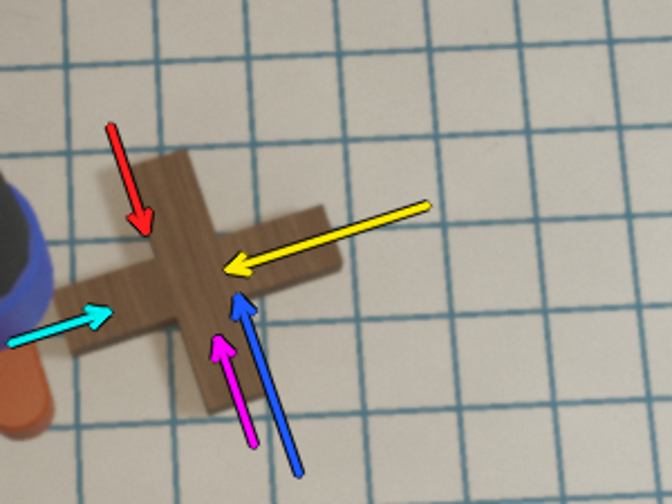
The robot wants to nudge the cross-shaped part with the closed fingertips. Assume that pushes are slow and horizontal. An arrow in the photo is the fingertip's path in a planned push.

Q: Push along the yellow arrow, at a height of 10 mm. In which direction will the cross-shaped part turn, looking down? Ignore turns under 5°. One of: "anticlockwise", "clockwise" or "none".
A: none
